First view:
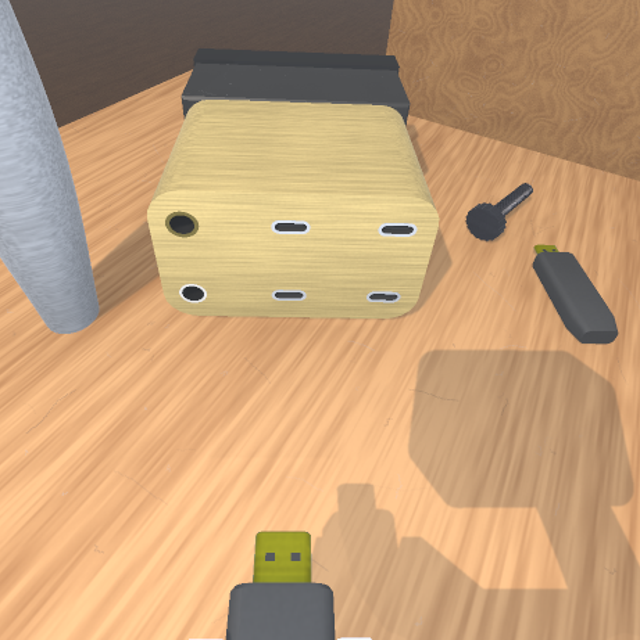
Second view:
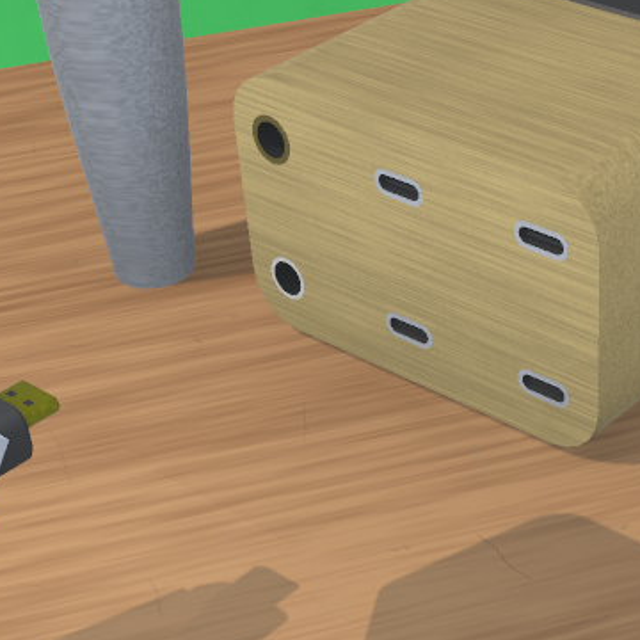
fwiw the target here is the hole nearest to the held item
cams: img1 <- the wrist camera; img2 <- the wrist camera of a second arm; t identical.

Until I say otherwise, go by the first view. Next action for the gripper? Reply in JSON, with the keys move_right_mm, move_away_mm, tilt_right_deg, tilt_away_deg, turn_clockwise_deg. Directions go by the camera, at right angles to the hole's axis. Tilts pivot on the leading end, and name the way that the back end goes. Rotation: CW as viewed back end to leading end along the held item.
{"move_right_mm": 0.0, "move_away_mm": -0.2, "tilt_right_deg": 0, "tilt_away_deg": 0, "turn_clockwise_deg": 0}

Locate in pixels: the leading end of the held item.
[283, 533]

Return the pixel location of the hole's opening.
[290, 227]

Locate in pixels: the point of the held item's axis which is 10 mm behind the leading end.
[281, 618]

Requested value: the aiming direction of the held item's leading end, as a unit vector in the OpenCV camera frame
[-0.01, -0.63, 0.78]

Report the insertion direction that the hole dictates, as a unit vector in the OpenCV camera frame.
[-0.01, -0.63, 0.78]

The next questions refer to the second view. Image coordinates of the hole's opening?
[398, 187]

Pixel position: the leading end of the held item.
[41, 394]

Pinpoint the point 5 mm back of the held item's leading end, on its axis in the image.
[11, 411]

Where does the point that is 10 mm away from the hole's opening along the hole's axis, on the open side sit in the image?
[355, 212]

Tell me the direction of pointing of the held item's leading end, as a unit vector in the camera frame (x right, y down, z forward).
[0.65, -0.49, 0.58]

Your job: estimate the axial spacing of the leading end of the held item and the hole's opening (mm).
72.5 mm

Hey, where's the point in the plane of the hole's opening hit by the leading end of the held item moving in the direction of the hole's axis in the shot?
[398, 188]

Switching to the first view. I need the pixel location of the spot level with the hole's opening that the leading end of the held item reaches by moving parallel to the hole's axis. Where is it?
[290, 227]

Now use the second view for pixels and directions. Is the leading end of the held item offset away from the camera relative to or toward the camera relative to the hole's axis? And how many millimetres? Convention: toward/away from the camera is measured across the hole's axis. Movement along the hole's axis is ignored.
Away, 0.1 mm
